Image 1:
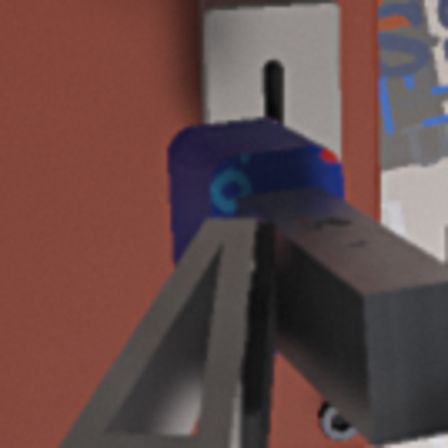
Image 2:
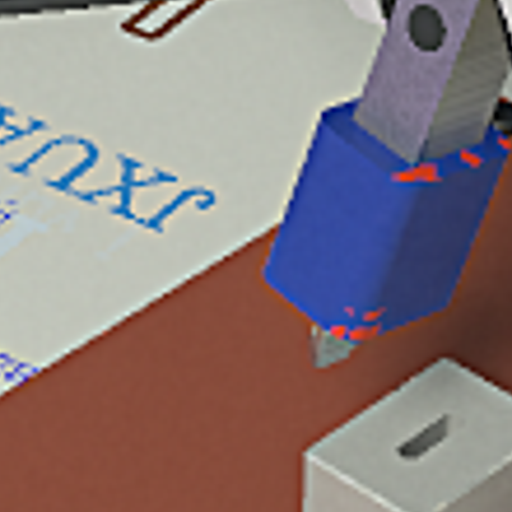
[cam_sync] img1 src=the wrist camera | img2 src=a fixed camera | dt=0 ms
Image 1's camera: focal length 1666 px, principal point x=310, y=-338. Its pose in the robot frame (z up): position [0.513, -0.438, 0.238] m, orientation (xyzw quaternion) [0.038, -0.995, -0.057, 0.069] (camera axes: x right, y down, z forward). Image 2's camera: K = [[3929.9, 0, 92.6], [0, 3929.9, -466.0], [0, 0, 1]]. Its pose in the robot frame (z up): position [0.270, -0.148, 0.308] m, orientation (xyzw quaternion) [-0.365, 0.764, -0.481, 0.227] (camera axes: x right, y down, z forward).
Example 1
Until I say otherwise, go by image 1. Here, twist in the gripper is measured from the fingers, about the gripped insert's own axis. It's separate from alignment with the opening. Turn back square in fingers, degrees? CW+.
+4.5°

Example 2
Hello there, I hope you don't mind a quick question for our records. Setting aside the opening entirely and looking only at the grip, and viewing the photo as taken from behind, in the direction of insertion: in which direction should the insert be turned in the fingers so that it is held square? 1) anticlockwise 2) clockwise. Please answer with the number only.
2

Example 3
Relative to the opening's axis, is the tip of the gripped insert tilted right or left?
Left

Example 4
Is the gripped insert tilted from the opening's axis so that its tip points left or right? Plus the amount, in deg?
Left, 12.2°

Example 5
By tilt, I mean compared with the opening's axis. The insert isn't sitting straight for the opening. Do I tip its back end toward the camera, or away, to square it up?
Away

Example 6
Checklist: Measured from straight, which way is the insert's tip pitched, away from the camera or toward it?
The tip is pitched 11.1° away from the camera.

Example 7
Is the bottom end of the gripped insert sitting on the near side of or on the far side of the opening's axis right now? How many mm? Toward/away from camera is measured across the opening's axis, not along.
Far side, 5 mm
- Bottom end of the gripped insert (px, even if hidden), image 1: x=211, y=194
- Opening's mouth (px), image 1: x=273, y=97
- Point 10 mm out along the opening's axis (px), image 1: x=284, y=132
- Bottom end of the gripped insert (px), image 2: x=328, y=360
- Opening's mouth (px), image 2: x=431, y=436
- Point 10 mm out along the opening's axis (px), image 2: x=435, y=353
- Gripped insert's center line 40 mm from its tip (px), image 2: x=460, y=18
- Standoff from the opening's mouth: 9 mm
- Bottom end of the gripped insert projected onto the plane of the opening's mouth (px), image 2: x=326, y=431
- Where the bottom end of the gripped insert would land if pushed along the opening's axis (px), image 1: x=205, y=160
